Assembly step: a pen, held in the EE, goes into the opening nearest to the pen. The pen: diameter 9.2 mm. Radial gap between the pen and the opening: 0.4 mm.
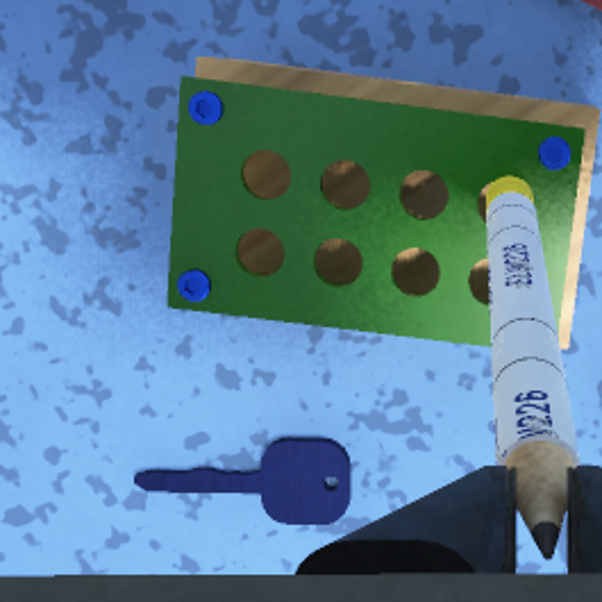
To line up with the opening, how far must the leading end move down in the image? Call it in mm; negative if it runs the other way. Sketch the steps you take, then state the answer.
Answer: Leading end at (509, 197), opening at (501, 205)
Gap along the axis ≈ 8.0 mm
Pushed straight in, it lands at (510, 193)
Its miss has a component of 11.4 px up in the image
Scale that way ≈ 5.0 px/mm
Offset = 11.4 / 5.0 = 2.3 mm
Answer: 2.3

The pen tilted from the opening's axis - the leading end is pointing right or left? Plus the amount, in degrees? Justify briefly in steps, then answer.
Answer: Leading end at (509, 197)
50 mm back along its center line: (518, 285)
If it were straight, that would be at (500, 231)
The difference has a component of 17.8 px right
At about 6.56 px/mm, that's 17.8 / 6.56 = 2.7 mm
Its tail end leans asin(2.7 / 50) = 3° that way, so its leading end points left
Answer: left, 3°

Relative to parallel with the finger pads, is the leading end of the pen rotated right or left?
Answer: left

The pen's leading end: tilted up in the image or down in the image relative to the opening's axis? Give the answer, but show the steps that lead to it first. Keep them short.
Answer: Leading end at (509, 197)
50 mm back along its center line: (518, 285)
If it were straight, that would be at (500, 231)
The difference has a component of 54.9 px down in the image
At about 6.49 px/mm, that's 54.9 / 6.49 = 8.5 mm
Its tail end leans asin(8.5 / 50) = 10° that way, so its leading end points up in the image
Answer: up
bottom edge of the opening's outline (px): (502, 229)
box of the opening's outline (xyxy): [477, 180, 526, 229]
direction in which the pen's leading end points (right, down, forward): [-0.07, -0.37, 0.93]
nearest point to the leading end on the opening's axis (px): (500, 209)
